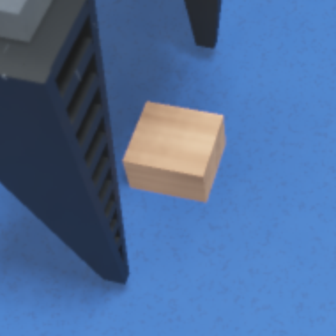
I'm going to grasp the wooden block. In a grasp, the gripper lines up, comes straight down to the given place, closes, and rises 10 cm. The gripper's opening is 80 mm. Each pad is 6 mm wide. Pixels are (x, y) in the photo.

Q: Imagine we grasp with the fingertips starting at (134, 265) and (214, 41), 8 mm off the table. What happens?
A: It's held firmly, and lifts cleanly.
